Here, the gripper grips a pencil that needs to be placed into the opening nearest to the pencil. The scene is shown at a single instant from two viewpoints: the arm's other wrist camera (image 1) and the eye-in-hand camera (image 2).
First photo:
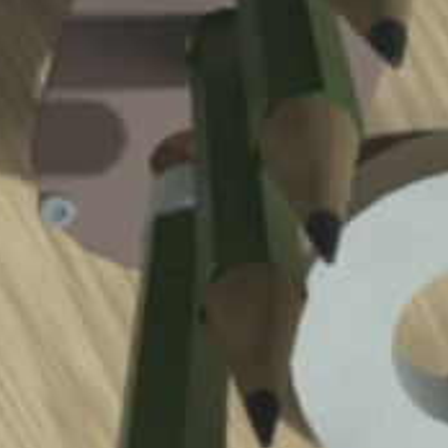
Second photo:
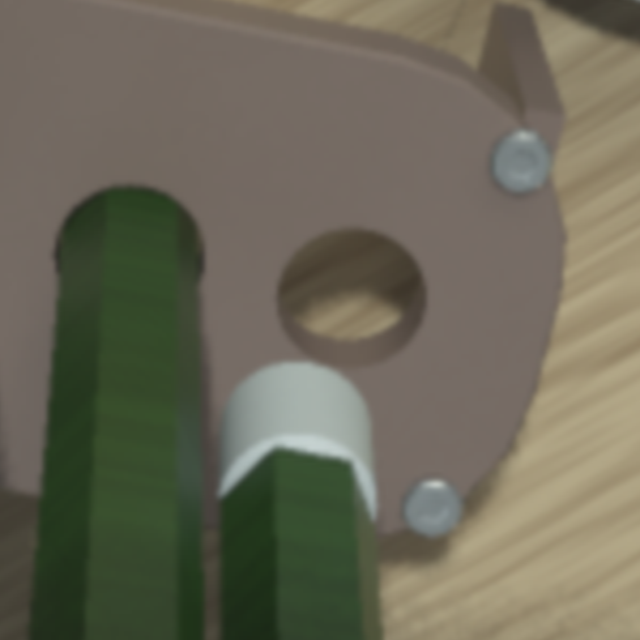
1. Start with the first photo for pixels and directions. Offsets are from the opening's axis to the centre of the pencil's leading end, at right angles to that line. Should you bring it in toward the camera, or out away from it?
Out away from it

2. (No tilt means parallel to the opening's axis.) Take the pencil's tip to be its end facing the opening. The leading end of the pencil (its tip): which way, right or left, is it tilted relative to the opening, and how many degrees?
Right, 2°

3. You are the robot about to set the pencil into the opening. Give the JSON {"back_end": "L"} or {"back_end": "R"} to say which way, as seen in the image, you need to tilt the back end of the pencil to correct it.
{"back_end": "R"}

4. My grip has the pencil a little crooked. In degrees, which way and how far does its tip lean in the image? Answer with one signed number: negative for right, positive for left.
-2°
